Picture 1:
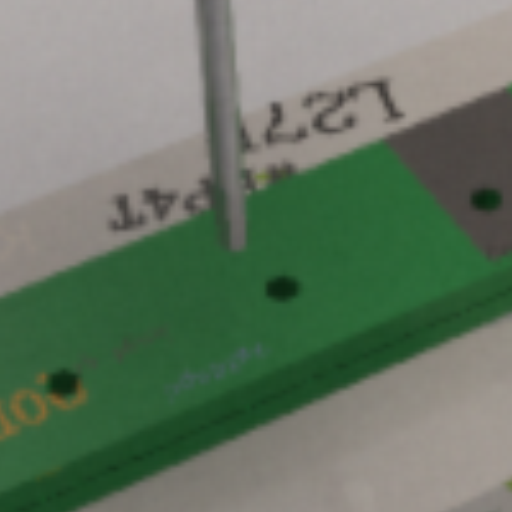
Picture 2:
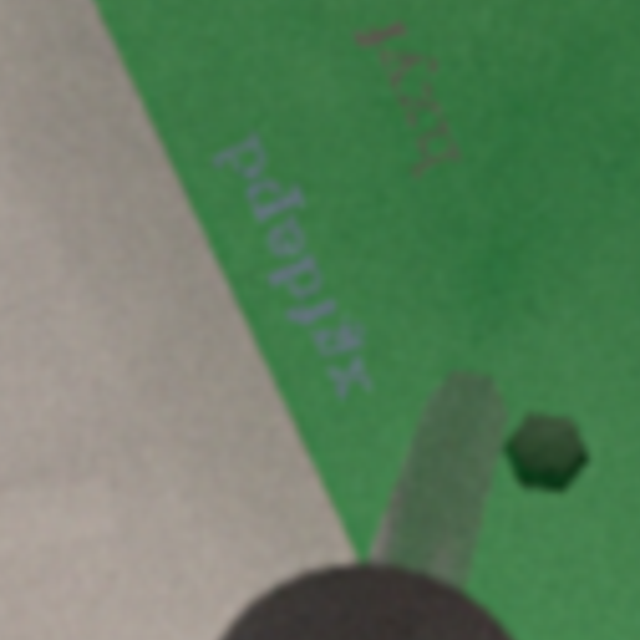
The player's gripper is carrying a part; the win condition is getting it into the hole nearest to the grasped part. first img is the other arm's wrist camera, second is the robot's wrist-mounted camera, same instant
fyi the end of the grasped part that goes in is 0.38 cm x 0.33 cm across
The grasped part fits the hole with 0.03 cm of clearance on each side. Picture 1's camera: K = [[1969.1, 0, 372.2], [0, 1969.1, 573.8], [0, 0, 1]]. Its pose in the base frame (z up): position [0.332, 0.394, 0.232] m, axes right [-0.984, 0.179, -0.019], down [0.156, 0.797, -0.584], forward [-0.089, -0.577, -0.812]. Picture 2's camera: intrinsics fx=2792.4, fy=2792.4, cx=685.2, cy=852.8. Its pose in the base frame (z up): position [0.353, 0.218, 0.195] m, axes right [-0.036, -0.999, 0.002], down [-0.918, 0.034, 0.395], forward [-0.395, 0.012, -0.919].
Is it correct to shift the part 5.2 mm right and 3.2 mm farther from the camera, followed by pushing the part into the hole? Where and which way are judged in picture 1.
No. Roll the part 2° counterclockwise, as seen from its back end. Then make that move, and guide it straight in.
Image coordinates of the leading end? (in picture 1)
x=233, y=242
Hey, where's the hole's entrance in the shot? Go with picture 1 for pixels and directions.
x=282, y=288
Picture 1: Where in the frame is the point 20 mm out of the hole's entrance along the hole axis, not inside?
x=272, y=164
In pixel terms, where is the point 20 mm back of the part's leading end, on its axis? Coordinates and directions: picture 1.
x=221, y=108
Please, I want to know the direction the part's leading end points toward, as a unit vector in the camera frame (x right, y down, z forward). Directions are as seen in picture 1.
[0.00, 0.58, 0.82]
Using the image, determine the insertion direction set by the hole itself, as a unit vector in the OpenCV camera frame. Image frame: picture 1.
[0.02, 0.58, 0.81]
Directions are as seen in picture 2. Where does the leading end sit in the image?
x=467, y=406
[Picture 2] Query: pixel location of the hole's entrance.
x=546, y=453
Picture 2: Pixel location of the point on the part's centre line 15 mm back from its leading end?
x=439, y=501
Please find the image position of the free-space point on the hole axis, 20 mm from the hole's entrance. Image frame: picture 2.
x=526, y=573
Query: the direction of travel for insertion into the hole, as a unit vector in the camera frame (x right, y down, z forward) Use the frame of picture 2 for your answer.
[0.00, -0.40, 0.92]
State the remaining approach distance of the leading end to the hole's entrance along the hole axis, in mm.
11.6 mm
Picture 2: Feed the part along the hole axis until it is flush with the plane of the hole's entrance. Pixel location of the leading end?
x=483, y=348
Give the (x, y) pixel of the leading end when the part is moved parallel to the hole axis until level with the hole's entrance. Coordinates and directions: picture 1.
x=240, y=311
